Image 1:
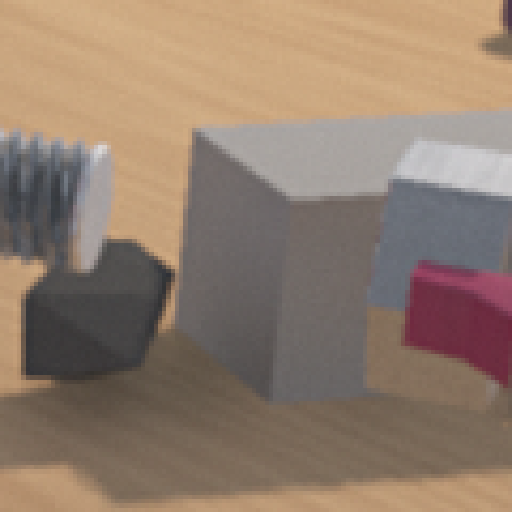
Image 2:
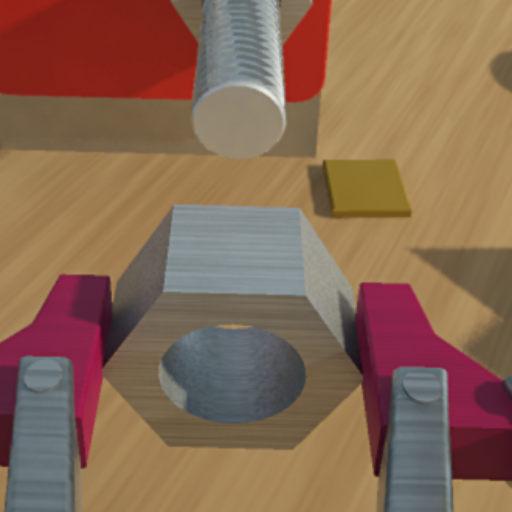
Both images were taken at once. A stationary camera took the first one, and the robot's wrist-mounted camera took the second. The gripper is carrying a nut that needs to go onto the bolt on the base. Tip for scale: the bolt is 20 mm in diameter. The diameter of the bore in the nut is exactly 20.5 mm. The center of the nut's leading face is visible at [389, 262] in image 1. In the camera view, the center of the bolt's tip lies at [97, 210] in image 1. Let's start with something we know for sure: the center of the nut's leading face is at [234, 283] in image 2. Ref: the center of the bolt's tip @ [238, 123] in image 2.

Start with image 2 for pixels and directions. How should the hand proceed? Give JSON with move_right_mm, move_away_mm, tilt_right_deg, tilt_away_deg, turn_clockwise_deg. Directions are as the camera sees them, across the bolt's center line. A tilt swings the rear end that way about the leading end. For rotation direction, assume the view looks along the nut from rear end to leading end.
{"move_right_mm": 0.0, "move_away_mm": 0.1, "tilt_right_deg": 0, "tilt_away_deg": 0, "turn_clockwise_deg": 0}
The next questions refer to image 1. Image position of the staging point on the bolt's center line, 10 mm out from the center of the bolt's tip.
[163, 222]
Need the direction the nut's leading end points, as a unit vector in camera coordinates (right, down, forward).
[-0.91, -0.16, 0.37]
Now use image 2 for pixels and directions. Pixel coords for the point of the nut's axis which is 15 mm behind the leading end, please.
[232, 363]
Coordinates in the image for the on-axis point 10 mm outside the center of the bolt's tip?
[237, 153]
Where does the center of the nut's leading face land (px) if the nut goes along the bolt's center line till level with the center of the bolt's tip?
[238, 122]
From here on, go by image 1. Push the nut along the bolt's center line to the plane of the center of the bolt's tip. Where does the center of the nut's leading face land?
[97, 209]
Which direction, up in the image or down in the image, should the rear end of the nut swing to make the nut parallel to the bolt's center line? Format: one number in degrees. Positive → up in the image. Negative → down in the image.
0
